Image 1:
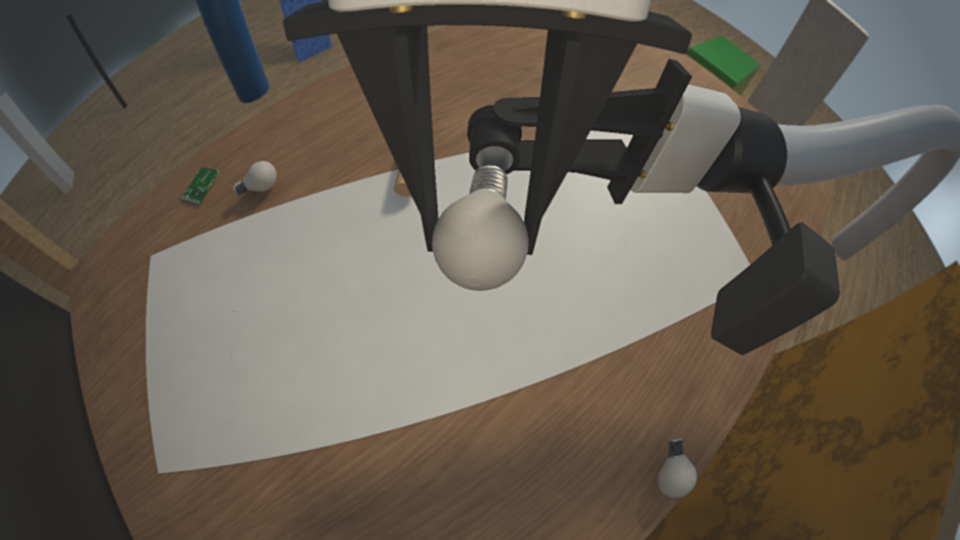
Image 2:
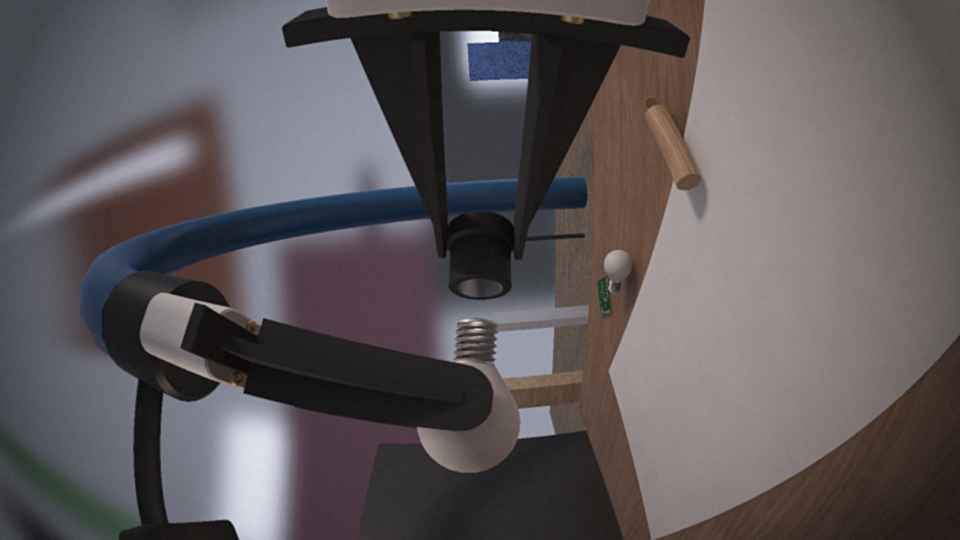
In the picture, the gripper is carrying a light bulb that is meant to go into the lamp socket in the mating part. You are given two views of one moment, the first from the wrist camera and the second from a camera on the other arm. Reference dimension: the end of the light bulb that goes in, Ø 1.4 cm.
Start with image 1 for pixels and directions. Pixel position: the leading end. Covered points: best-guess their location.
(490, 178)

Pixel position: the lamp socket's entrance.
(494, 159)

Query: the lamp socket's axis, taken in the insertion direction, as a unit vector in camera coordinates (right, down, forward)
[0.03, -0.87, 0.49]

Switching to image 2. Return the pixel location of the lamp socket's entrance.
(480, 288)

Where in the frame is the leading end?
(477, 322)

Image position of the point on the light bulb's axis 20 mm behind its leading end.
(472, 383)

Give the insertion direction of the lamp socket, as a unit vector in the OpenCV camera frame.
[0.01, -0.89, 0.45]

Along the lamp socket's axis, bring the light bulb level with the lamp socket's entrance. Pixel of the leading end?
(478, 290)

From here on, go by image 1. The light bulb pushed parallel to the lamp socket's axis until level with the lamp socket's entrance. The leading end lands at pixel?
(490, 158)

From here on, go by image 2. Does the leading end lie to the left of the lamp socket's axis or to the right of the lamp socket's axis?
left

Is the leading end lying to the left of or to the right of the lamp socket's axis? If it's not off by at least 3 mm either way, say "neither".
neither

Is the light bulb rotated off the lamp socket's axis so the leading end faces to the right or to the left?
right

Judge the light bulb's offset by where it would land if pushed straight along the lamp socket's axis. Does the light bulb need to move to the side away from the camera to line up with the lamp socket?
No

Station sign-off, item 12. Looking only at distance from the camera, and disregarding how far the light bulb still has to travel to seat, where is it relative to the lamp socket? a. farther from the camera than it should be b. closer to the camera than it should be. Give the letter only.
a

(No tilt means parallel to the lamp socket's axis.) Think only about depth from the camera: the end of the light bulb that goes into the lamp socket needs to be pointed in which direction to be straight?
Away from the camera

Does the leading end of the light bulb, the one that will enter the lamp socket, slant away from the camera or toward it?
toward

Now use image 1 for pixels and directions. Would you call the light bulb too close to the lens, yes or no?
Yes

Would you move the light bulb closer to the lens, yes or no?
No
